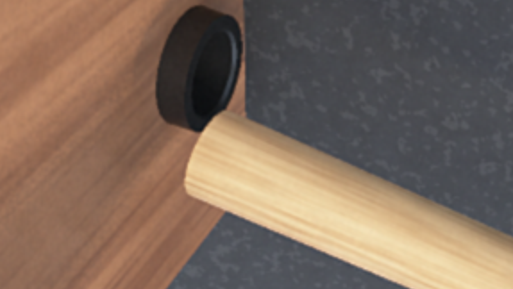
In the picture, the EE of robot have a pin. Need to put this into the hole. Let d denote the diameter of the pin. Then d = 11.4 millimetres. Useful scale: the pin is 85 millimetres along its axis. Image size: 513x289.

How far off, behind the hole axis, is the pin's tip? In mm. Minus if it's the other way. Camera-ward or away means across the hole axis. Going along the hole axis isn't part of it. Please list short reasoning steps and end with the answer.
Tip at (210, 152), hole at (214, 74)
Gap along the axis ≈ 7.1 mm
Pushed straight in, it lands at (149, 133)
Its miss has a component of 45.3 px toward the viewer
Scale that way ≈ 3.4 px/mm
Offset = 45.3 / 3.4 = 13.3 mm
=> -13.3
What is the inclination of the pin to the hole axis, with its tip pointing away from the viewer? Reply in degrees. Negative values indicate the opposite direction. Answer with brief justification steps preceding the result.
If it were straight, the pin would be seen about 70° from end-on
It's seen about 73° from end-on
Its rear end leans 73 - 70 = 3° away from the viewer, so its tip points toward the viewer
=> -3
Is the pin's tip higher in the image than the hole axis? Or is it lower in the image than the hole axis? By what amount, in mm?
9.7 mm lower
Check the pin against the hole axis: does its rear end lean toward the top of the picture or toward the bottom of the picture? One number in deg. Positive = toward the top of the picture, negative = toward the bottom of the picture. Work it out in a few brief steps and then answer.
Tip at (210, 152)
30 mm back along its center line: (444, 254)
If it were straight, that would be at (452, 230)
The difference has a component of 25.6 px toward the bottom of the picture
At about 7.73 px/mm, that's 25.6 / 7.73 = 3.3 mm
Its rear end leans asin(3.3 / 30) = 6° that way, so its tip points toward the top of the picture
=> -6
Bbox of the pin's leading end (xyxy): [185, 110, 234, 195]
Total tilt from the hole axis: 7°
